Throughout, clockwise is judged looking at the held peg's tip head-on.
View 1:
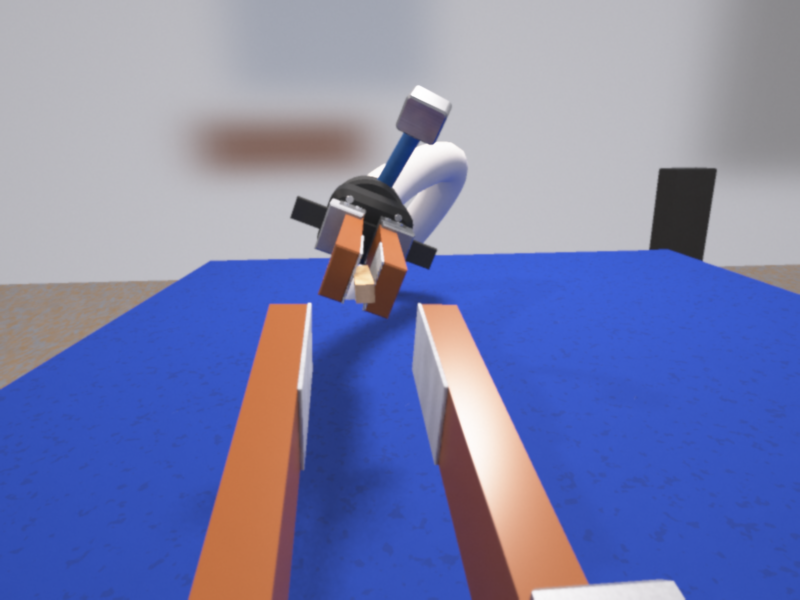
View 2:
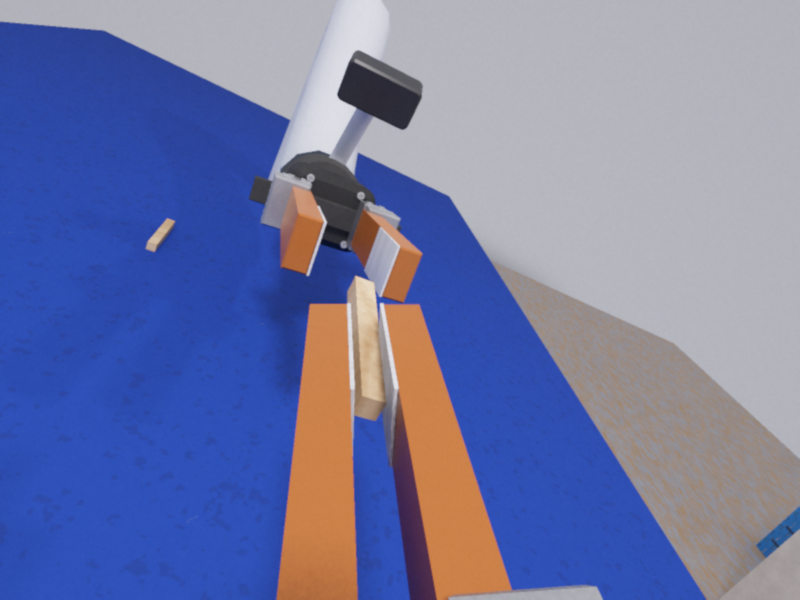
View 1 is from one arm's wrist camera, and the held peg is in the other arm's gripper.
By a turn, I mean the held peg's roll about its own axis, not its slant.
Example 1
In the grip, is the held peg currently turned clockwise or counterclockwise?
counterclockwise
